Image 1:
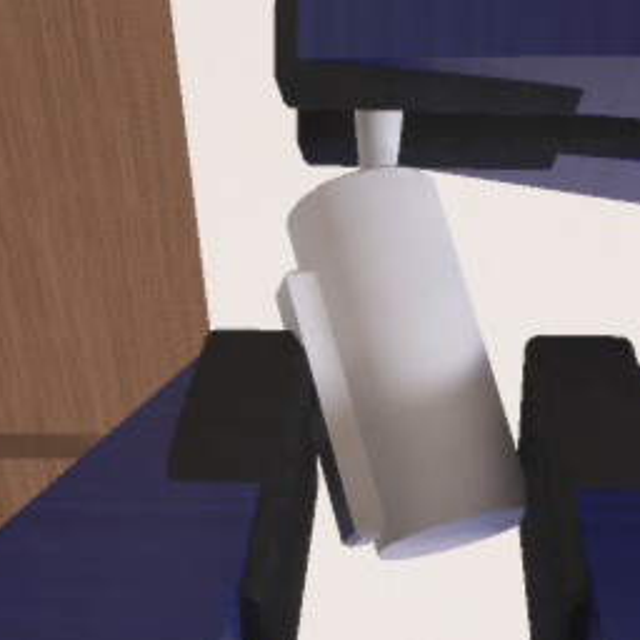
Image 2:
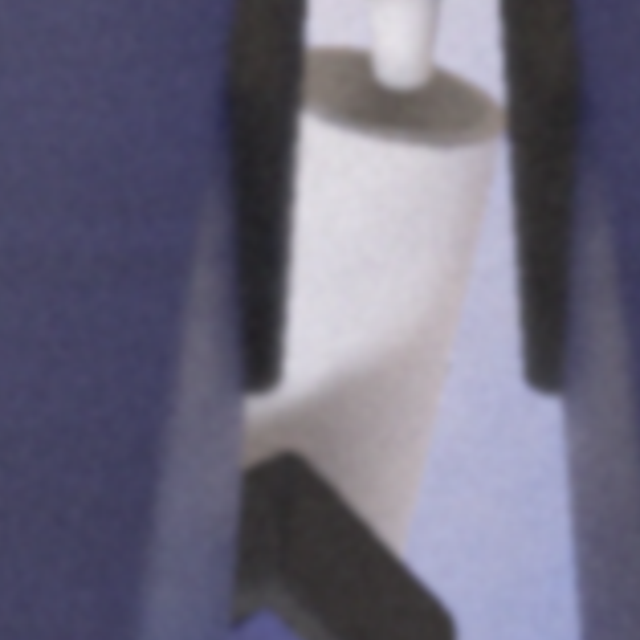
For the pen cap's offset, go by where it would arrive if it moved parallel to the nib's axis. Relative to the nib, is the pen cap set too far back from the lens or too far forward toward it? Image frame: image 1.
Too far forward toward the lens, 0.8 mm.
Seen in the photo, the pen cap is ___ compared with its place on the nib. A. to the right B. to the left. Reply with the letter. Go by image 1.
B
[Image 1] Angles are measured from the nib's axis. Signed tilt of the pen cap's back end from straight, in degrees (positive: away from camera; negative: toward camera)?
-13°
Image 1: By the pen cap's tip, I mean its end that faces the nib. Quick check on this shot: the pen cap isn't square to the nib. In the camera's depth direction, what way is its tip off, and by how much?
Away from the camera, 13°
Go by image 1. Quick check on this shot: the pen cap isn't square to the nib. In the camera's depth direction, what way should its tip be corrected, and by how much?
Toward the camera, 13°
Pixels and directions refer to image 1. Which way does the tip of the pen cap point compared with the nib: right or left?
Left
